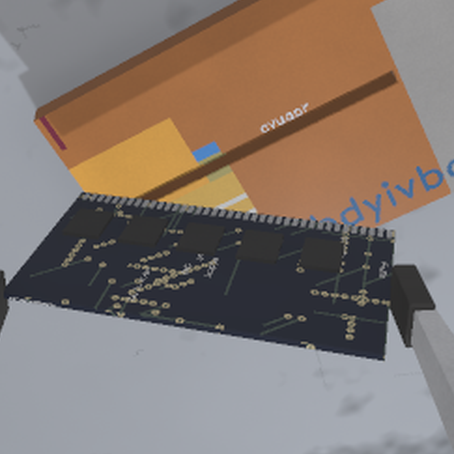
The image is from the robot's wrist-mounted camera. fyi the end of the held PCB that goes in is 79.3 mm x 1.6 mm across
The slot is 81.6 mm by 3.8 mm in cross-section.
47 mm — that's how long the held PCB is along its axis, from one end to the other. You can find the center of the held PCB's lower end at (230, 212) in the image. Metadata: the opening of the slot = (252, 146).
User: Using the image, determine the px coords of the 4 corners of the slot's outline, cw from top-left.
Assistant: (118, 205), (392, 70), (397, 82), (125, 215)

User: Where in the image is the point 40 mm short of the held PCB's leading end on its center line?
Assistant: (189, 305)

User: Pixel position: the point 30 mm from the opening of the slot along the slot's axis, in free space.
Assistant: (268, 207)

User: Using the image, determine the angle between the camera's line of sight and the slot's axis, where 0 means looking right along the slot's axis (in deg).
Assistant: 30°

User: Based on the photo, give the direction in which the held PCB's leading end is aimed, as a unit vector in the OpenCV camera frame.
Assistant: [0.28, -0.45, 0.85]

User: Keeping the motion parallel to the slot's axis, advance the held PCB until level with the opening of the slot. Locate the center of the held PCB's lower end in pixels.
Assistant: (222, 167)

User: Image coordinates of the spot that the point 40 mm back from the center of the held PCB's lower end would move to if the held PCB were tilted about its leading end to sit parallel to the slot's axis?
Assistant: (250, 318)

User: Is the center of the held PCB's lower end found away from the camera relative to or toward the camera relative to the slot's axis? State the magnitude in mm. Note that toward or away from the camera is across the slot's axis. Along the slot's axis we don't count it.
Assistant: away, 4 mm

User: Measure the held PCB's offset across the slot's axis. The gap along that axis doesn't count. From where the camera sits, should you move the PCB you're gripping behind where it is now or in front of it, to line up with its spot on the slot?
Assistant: In front

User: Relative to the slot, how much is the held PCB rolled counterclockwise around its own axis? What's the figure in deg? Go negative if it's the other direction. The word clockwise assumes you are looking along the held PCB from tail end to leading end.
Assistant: -27

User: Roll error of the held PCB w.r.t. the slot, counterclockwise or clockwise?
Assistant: clockwise

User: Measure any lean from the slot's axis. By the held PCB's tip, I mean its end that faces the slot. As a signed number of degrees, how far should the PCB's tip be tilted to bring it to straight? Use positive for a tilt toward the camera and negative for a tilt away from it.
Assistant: +8°

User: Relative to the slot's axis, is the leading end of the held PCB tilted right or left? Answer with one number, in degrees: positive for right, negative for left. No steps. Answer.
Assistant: 17

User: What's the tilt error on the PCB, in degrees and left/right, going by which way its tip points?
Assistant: 17° right

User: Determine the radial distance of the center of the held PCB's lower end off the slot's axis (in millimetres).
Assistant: 10 mm
